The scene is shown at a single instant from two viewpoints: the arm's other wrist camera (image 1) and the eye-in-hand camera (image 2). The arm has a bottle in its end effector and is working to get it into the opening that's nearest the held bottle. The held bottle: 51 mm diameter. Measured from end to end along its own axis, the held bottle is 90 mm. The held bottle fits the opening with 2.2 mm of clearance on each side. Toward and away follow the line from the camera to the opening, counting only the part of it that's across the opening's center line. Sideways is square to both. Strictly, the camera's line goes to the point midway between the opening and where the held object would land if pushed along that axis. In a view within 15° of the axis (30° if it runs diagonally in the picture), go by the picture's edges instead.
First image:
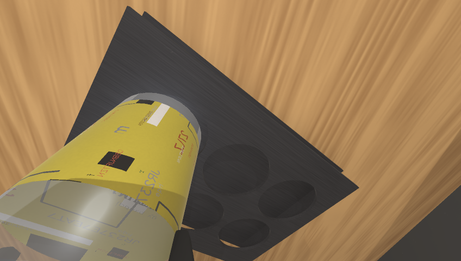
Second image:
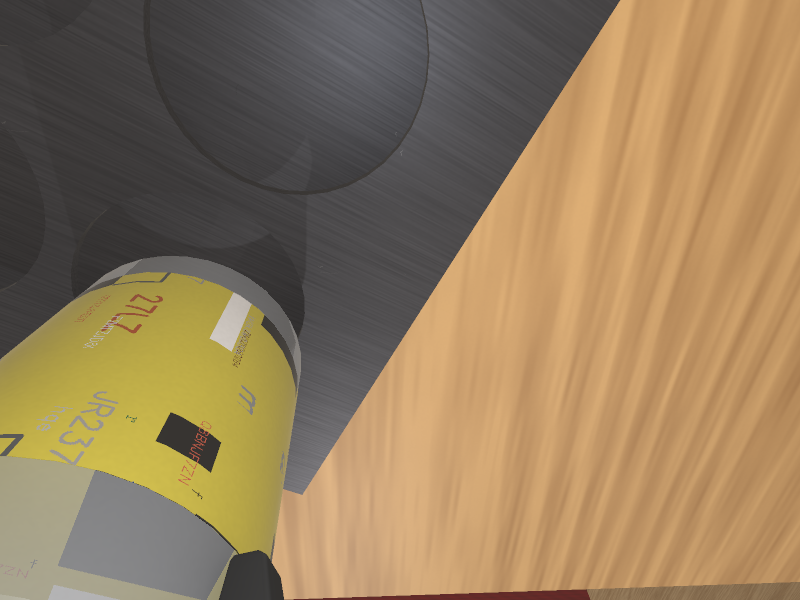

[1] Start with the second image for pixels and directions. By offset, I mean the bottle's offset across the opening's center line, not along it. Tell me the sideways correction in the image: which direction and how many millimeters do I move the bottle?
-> Left, 6 mm
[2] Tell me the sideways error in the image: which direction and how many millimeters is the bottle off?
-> Right, 6 mm
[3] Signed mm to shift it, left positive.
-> 6 mm
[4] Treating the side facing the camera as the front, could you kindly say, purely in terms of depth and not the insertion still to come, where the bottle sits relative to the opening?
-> Behind it
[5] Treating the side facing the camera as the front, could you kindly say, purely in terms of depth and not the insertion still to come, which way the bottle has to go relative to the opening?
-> Toward the front
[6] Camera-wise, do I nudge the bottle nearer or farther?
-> nearer
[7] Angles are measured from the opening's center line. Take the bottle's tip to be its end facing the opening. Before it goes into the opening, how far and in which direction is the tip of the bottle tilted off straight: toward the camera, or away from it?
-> 5° away from the camera
